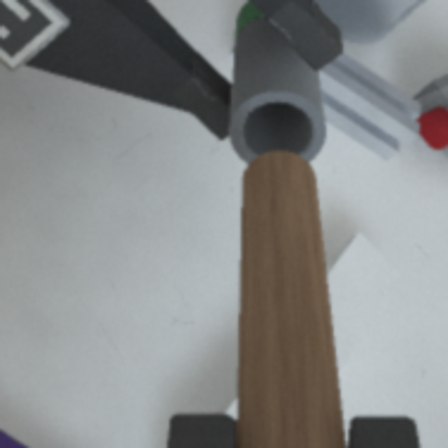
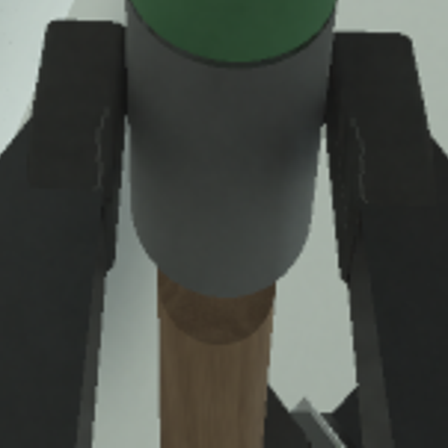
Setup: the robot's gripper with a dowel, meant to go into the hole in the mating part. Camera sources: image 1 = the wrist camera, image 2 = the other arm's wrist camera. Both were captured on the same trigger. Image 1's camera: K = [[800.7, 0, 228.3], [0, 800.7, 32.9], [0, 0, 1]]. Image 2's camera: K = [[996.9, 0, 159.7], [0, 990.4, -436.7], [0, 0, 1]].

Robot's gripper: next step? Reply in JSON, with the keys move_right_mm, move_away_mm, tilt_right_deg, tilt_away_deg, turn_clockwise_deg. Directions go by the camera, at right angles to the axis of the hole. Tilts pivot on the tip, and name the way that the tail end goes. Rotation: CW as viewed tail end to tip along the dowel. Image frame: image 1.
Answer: {"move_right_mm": 0.0, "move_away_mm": -0.1, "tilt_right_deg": 0, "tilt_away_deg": 0, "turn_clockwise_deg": 0}
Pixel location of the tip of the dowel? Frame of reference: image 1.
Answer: (279, 181)
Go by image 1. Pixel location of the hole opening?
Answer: (277, 133)
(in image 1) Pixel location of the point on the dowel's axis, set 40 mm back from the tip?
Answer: (287, 374)
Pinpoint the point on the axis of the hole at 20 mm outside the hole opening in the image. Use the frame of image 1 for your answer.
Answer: (279, 200)
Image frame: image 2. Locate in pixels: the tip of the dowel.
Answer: (216, 276)
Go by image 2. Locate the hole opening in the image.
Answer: (220, 197)
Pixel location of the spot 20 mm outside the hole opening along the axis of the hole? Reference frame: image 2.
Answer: (215, 303)
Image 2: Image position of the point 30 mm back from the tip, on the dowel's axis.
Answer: (211, 410)
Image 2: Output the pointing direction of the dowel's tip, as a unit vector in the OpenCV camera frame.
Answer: [-0.01, -0.89, -0.46]
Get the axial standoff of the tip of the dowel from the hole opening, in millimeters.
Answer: 14.9 mm
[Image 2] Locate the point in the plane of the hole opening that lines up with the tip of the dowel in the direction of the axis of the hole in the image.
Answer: (220, 196)
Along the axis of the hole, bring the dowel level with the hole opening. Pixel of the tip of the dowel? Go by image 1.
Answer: (277, 133)
